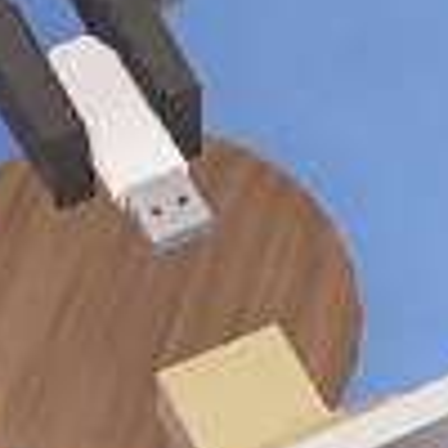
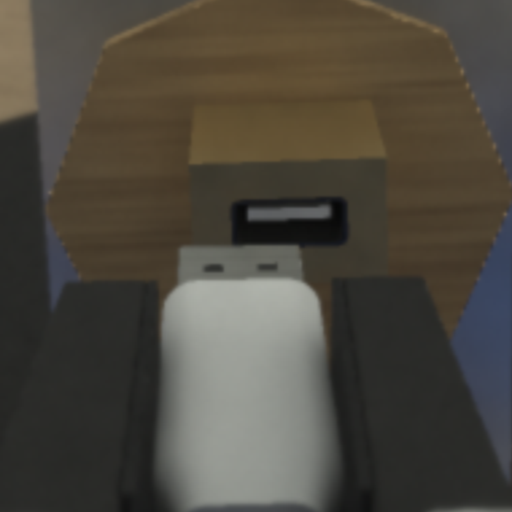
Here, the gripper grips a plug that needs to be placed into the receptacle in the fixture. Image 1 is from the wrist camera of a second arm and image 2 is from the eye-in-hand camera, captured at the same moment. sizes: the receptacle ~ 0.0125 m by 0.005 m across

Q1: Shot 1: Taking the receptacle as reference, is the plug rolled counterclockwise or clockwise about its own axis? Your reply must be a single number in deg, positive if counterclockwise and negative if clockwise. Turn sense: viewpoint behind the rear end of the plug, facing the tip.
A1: -1

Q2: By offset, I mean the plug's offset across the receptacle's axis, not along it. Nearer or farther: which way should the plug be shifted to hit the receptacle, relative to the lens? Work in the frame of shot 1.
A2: Farther

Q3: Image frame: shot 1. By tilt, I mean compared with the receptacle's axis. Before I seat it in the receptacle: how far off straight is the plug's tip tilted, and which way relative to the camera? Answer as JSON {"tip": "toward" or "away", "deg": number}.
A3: {"tip": "toward", "deg": 2}

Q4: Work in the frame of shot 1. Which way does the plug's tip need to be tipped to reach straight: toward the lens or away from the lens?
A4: Away from the lens, by 2°.

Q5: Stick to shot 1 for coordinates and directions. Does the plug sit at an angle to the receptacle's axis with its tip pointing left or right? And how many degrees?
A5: right, 1°

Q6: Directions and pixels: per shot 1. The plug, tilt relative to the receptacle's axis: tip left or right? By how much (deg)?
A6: right, 1°

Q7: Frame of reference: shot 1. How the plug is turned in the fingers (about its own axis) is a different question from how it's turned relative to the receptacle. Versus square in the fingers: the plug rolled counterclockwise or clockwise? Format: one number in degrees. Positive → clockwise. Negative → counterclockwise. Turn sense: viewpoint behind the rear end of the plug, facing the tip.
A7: 0
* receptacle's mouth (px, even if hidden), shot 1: [215, 368]
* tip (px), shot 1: [184, 236]
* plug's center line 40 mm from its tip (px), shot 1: [90, 84]
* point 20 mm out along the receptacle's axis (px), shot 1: [166, 280]
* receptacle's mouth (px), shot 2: [289, 223]
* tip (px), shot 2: [239, 265]
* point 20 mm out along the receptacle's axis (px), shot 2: [295, 290]
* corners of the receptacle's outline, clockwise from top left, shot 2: [234, 204], [343, 200], [344, 241], [236, 245]
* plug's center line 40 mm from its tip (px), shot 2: [248, 475]
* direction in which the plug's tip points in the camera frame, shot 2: [-0.06, -0.30, 0.95]
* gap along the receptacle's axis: 24.4 mm
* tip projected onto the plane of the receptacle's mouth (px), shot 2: [239, 186]
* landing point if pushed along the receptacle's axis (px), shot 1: [245, 344]
